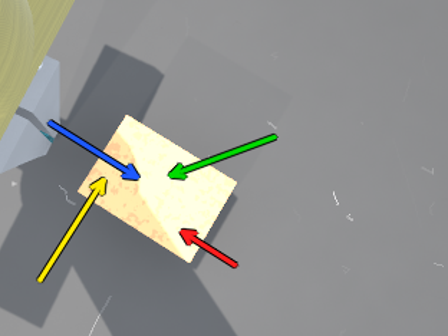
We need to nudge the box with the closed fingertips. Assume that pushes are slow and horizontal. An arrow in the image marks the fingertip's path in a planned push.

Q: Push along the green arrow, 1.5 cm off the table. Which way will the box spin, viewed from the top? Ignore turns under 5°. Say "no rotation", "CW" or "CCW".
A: no rotation
